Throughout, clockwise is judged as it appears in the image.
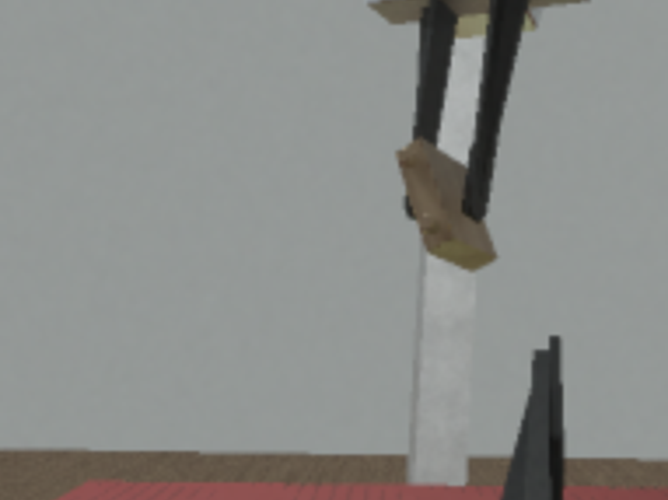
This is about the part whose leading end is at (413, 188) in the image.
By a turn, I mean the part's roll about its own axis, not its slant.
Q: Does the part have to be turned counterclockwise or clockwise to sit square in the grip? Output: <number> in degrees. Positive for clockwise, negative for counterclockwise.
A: 28
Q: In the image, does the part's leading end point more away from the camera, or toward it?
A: toward
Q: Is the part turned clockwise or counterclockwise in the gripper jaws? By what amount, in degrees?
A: counterclockwise, 28°
